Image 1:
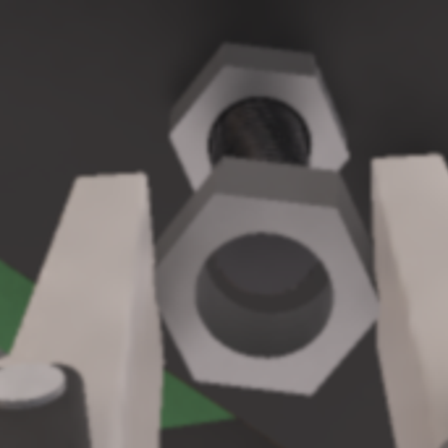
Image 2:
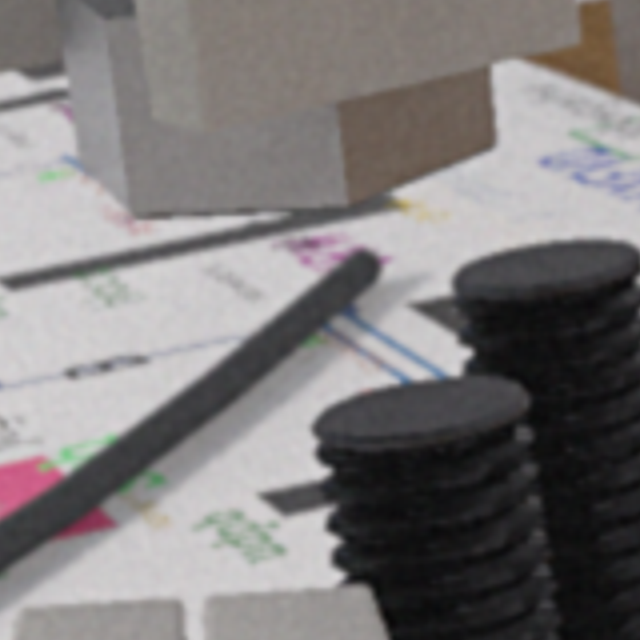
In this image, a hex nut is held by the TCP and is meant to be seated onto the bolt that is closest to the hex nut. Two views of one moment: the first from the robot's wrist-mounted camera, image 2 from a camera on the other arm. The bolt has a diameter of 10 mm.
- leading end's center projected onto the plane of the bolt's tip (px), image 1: (266, 201)
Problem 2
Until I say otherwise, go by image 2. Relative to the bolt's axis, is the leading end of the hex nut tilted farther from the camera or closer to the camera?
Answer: farther
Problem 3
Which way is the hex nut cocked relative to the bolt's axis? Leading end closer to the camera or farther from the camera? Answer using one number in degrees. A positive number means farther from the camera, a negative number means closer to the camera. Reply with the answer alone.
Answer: 4
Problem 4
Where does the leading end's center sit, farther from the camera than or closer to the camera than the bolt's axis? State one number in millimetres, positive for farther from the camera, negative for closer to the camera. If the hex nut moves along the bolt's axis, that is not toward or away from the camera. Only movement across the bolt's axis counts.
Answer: -1.6
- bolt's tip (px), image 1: (266, 247)
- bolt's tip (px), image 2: (418, 405)
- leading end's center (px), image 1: (269, 253)
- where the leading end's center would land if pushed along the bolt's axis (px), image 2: (326, 428)
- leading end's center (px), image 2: (286, 161)
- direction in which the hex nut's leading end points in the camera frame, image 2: [0.12, 0.90, 0.43]
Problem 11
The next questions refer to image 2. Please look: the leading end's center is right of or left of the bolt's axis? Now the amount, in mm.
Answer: left, 4.1 mm
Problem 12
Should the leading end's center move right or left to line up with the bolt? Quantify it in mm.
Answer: right, 4.1 mm
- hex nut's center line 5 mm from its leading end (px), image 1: (266, 278)
